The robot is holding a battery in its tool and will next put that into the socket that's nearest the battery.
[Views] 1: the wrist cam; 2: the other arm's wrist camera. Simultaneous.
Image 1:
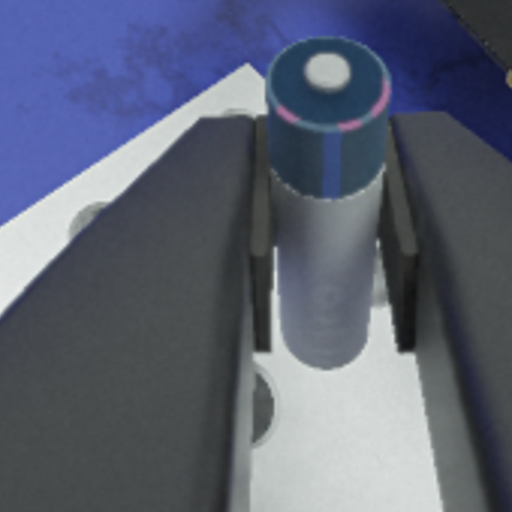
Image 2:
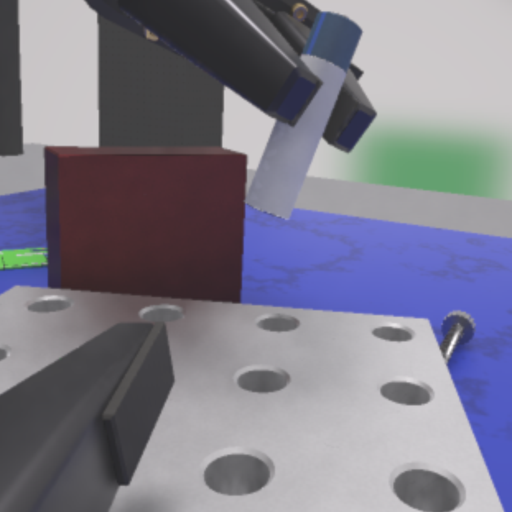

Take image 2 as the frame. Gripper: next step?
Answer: Swing the battery's rear end 18° left and 7° to the near side, pivoting on its tip. Shift the battery 1.1 mm right and 1.7 mm to the near side. Then push it straight in.
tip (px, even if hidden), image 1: [324, 326]
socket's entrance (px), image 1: [240, 402]
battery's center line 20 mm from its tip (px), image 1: [325, 234]
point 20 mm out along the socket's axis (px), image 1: [278, 360]
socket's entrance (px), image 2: [262, 378]
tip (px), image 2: [266, 211]
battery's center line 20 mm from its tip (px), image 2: [299, 126]
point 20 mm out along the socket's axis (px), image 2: [266, 296]
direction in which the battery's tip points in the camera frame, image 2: [-0.37, 0.93, 0.06]
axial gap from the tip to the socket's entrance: 39.1 mm
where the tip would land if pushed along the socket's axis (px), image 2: [257, 374]
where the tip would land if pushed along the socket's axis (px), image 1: [238, 416]
